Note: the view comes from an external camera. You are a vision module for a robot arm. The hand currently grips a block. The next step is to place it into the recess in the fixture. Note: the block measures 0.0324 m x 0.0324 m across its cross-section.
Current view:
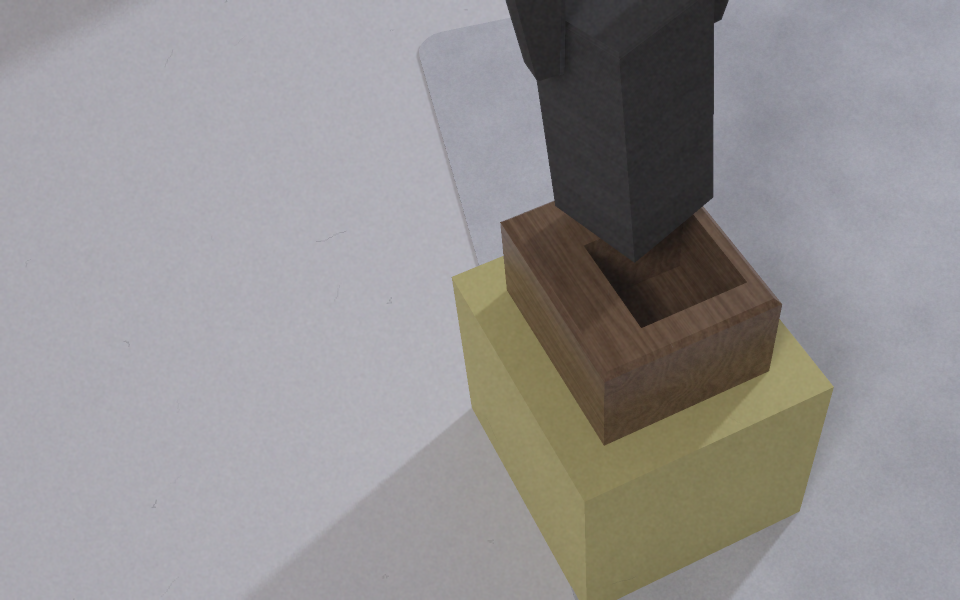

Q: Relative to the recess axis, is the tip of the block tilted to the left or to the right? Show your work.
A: Tip at (633, 204)
50 mm back along its center line: (624, 76)
If it were straight, that would be at (637, 74)
The difference has a component of 13.5 px to the left
At about 3.87 px/mm, that's 13.5 / 3.87 = 3.5 mm
Its upper end leans asin(3.5 / 50) = 4° that way, so its tip points to the right
Answer: right
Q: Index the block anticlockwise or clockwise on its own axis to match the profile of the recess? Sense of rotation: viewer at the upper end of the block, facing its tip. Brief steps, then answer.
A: Across its tip, its midline runs from (596, 233) to (669, 174)
Matched to the recess, that would run from (587, 225) to (679, 183)
So it's rolled about 17° anticlockwise
Answer: clockwise
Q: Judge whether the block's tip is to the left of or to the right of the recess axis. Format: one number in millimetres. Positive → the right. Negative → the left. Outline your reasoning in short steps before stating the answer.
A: Tip at (633, 204), recess at (663, 263)
Gap along the axis ≈ 5.9 mm
Pushed straight in, it lands at (633, 217)
Its miss has a component of 32.9 px to the left
Scale that way ≈ 3.47 px/mm
Offset = 32.9 / 3.47 = 9.5 mm
Answer: -9.5
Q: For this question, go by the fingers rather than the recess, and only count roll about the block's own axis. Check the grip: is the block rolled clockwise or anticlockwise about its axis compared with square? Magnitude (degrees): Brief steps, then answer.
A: Across its tip, its midline runs from (596, 233) to (669, 174)
Square in the fingers, that would run from (587, 224) to (679, 184)
So it's rolled about 18° anticlockwise
Answer: 18° anticlockwise
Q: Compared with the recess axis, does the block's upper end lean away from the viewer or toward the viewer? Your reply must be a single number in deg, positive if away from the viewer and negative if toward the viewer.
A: -1
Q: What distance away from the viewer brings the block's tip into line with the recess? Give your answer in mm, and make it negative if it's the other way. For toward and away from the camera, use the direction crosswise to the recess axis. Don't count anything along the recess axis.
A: -17.2
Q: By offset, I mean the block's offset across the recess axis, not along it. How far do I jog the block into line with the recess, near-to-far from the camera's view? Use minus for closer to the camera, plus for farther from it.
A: -17.2 mm
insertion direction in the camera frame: [0.08, 0.61, 0.79]
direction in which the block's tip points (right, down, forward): [0.15, 0.60, 0.78]
